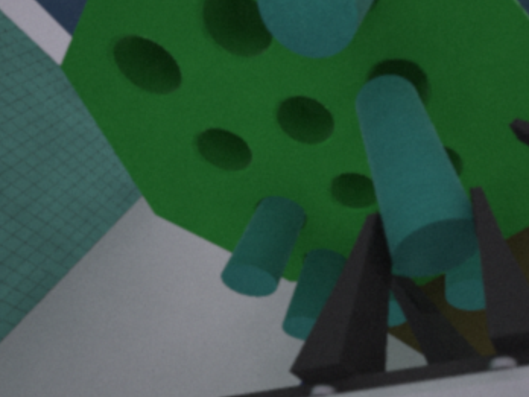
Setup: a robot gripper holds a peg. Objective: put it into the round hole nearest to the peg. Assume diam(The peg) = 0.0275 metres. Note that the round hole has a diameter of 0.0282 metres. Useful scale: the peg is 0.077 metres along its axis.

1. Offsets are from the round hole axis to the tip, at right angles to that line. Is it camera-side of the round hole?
No.
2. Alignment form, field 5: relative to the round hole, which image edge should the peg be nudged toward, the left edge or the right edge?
Right edge
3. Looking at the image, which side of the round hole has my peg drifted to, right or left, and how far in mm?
Left, 3.4 mm
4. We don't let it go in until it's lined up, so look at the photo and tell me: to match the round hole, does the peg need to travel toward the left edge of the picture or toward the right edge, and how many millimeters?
Toward the right edge, 3.4 mm
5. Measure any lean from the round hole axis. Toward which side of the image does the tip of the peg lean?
Left
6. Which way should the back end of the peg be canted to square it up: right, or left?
It should be canted left.
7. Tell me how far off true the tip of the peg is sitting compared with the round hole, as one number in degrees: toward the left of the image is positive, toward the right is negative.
18°
